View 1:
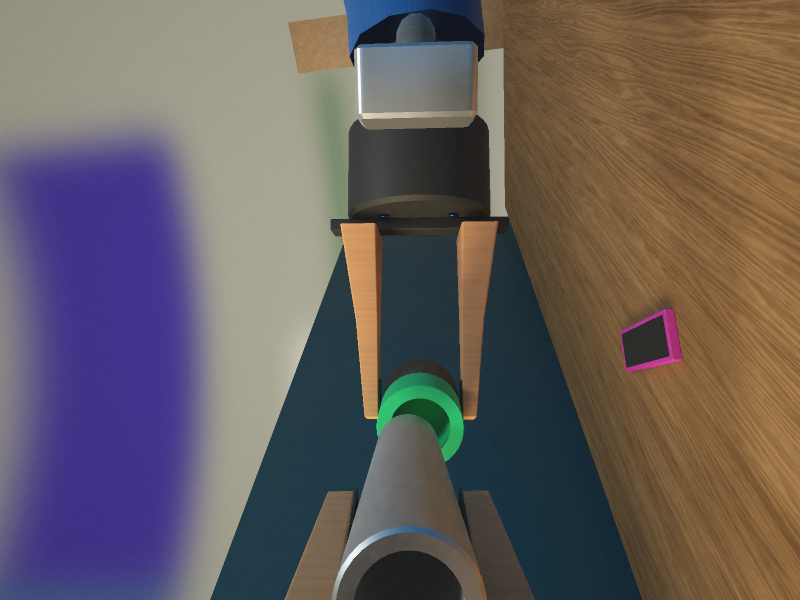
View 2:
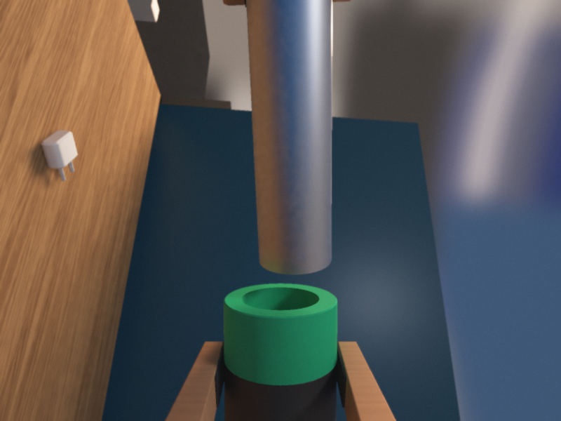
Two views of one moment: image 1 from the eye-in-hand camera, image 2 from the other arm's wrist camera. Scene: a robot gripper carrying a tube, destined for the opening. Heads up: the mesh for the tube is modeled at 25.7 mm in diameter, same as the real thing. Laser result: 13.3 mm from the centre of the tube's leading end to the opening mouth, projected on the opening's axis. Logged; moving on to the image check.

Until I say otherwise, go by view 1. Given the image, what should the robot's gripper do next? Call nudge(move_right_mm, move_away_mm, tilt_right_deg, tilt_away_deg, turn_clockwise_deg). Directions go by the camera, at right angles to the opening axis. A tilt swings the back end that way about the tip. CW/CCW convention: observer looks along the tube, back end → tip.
nudge(5.1, -2.5, -1, 12, 0)

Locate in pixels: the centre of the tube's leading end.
[407, 444]

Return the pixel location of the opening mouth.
[420, 427]

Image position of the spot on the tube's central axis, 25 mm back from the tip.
[407, 458]

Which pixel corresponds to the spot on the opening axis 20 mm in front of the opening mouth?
[420, 446]

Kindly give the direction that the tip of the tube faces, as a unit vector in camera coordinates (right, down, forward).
[0.01, 0.09, 1.00]

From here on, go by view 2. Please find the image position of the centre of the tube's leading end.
[295, 259]

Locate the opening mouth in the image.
[280, 297]

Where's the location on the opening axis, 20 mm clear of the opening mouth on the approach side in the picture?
[280, 241]

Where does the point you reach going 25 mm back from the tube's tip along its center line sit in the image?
[293, 190]

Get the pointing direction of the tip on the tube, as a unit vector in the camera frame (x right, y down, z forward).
[0.03, 0.97, 0.25]

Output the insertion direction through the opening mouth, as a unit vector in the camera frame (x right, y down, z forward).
[0.00, 1.00, 0.04]

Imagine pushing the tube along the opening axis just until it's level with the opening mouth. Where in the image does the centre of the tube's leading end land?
[295, 295]

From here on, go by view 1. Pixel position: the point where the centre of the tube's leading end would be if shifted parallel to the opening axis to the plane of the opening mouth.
[408, 432]

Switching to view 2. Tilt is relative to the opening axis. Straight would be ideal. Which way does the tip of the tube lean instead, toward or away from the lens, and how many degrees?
Away from the lens, 12°

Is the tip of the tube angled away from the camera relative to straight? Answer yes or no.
yes
